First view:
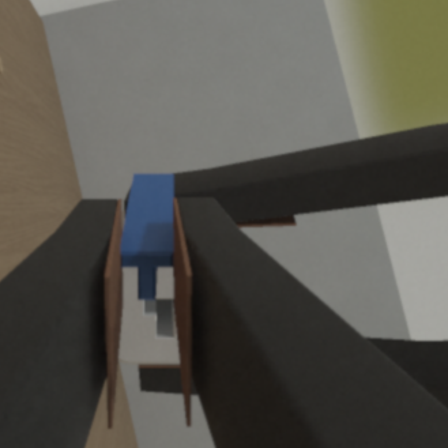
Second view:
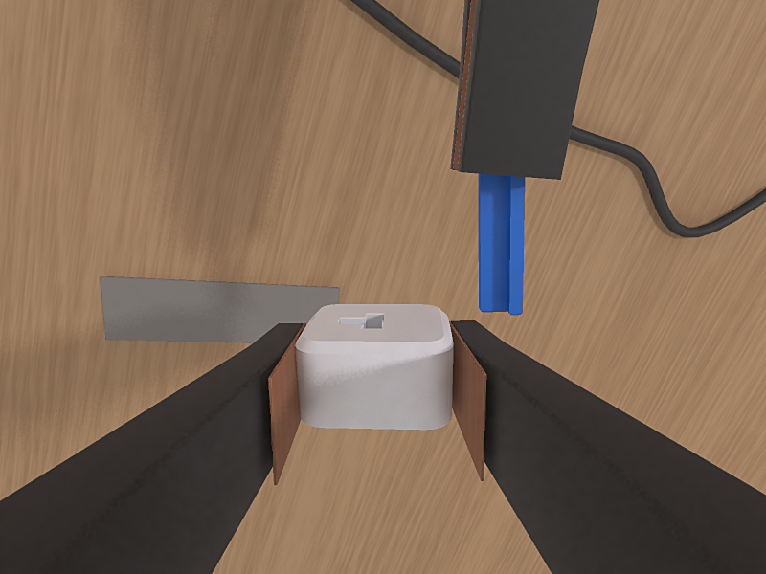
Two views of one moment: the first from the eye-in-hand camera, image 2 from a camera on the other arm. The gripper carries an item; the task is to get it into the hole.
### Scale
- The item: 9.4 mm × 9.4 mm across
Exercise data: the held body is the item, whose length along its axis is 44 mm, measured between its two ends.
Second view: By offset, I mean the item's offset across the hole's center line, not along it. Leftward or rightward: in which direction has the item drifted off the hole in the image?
Rightward
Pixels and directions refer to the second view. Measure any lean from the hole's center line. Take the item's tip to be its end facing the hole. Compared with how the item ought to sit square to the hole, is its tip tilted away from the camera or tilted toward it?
Toward it
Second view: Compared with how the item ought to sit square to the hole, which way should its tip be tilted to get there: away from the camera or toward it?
Away from the camera
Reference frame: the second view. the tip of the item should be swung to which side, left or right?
left
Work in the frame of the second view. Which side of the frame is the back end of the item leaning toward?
Left
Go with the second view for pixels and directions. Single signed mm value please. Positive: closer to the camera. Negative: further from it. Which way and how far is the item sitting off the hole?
-4.3
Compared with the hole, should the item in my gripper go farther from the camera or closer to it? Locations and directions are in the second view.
It should go closer to the camera.
